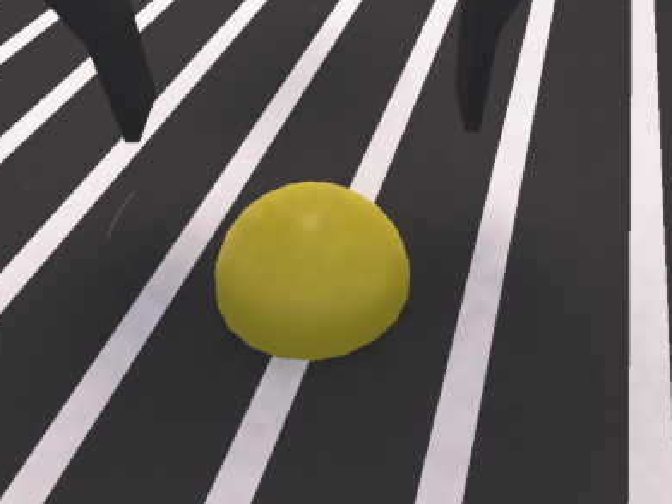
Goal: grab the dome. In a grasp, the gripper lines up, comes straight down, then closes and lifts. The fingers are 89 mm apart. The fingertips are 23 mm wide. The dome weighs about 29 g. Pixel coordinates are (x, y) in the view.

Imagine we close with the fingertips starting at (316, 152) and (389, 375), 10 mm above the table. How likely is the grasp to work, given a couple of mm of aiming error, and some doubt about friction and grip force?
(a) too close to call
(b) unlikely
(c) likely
c
